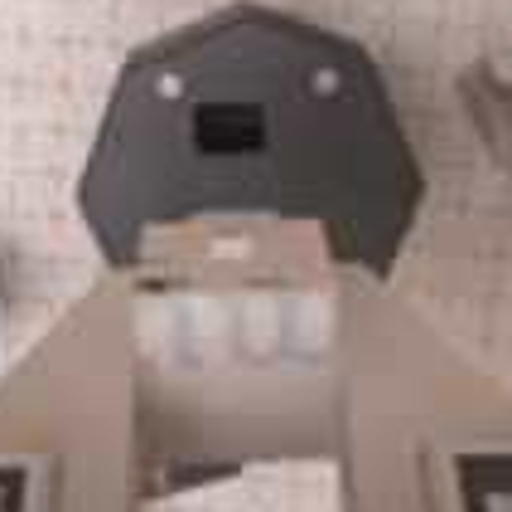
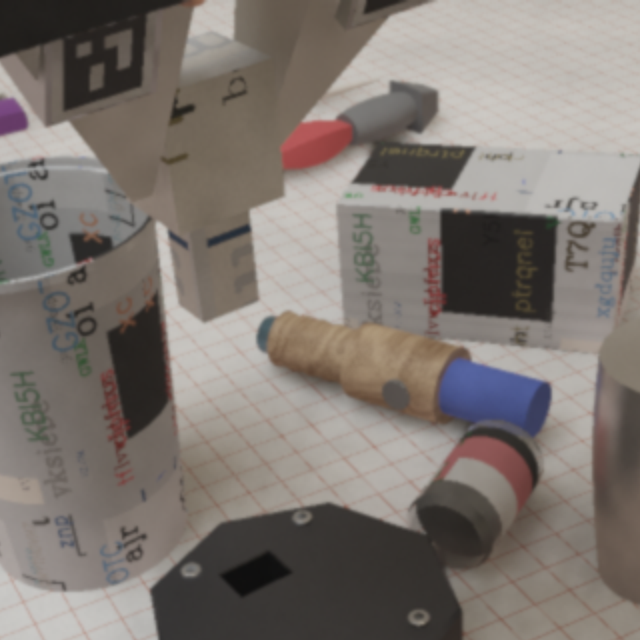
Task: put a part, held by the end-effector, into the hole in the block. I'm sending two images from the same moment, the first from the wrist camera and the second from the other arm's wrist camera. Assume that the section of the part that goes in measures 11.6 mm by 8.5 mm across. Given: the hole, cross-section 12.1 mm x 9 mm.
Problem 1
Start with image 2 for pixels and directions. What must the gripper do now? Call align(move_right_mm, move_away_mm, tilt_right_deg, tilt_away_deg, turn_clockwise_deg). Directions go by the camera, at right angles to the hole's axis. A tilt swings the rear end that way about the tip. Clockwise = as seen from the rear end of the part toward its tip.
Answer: align(0.0, 0.0, 0, 0, 0)
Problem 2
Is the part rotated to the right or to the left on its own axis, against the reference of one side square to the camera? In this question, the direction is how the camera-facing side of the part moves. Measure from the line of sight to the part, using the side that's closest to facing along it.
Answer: right
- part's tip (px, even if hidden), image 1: (232, 242)
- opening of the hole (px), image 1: (229, 129)
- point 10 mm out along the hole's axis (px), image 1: (229, 142)
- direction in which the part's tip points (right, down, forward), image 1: [0.01, -0.25, 0.97]
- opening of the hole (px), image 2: (255, 573)
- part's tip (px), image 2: (219, 304)
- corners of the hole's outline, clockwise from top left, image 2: (219, 574), (268, 550), (291, 572), (242, 596)
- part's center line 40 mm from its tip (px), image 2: (188, 74)
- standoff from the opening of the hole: 62.4 mm
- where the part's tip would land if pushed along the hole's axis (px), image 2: (255, 573)
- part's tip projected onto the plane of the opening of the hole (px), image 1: (229, 129)
